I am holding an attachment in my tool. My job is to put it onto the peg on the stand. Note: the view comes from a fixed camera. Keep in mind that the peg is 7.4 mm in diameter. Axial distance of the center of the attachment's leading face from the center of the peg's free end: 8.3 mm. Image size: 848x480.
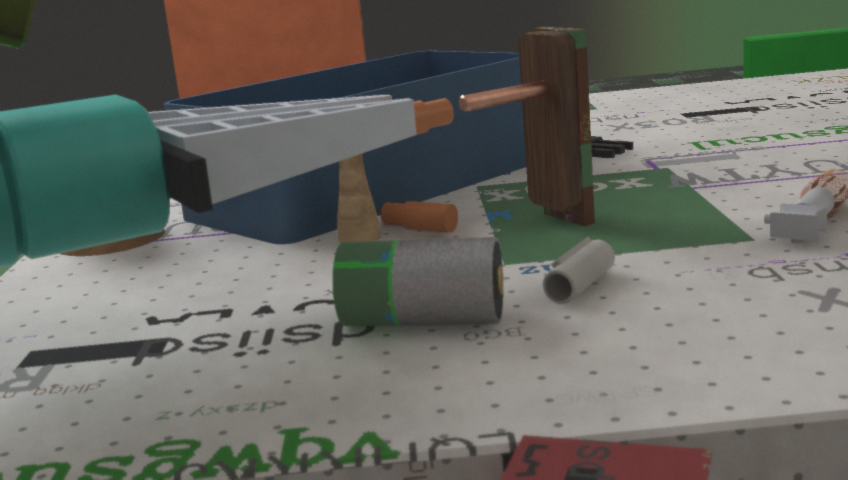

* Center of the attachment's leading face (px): [447, 111]
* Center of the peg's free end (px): [462, 104]
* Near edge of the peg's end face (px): [465, 103]
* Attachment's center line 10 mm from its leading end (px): [428, 115]
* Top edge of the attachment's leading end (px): [444, 98]
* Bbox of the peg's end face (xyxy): [458, 97, 465, 110]
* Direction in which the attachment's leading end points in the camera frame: [0.85, -0.25, 0.46]
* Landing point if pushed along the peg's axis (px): [462, 108]
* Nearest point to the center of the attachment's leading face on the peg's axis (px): [446, 106]
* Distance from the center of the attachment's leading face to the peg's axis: 1.9 mm
